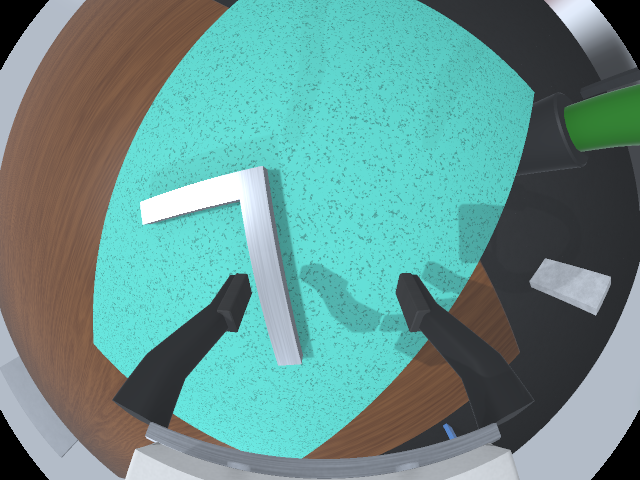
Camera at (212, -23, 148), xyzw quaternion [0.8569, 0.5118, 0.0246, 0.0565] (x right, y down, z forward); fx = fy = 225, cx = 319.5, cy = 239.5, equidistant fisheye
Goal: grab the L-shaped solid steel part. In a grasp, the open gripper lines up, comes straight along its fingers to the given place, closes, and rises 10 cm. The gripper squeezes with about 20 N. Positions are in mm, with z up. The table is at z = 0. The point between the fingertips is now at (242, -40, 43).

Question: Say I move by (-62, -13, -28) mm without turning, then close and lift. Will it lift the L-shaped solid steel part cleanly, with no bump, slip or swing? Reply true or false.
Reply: false

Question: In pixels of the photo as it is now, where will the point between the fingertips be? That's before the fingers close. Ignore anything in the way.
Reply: (256, 191)
